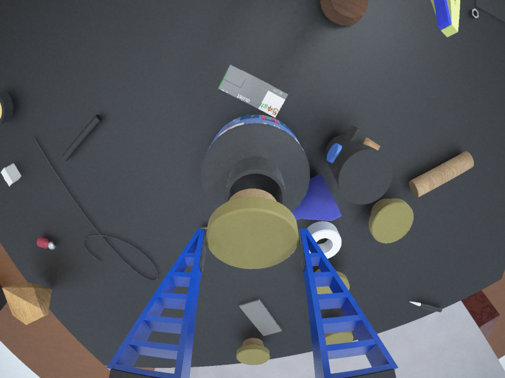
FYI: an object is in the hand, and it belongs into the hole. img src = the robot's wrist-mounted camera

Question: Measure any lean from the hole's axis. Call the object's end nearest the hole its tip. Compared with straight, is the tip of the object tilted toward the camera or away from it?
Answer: The tip is tilted 14° toward the camera.
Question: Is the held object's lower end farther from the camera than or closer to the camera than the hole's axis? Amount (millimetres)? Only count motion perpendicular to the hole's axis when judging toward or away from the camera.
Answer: Closer, 1 mm
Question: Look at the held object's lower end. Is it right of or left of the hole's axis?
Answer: Left
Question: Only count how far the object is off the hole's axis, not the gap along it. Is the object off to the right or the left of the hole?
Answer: It's off to the left.
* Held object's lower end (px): (252, 208)
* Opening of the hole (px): (255, 198)
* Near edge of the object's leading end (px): (252, 188)
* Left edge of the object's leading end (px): (227, 208)
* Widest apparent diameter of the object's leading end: 51 px
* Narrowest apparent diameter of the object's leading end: 37 px
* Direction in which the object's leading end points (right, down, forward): [0.00, -0.62, 0.78]
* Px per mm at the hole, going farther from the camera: 1.4
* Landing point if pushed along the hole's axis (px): (252, 196)
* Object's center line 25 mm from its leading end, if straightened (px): (251, 232)
